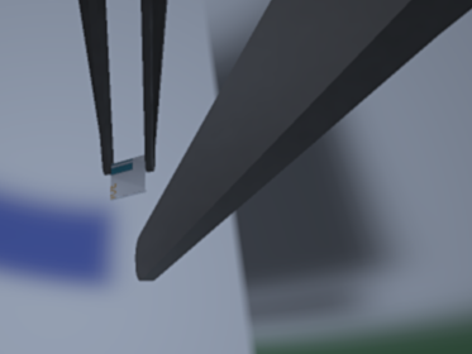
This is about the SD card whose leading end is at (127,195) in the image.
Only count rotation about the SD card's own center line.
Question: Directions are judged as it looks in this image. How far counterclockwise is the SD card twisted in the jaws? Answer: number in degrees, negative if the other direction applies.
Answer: 6.0
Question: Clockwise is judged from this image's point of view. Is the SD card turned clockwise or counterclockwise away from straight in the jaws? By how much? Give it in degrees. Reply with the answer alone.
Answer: 6.0° counterclockwise
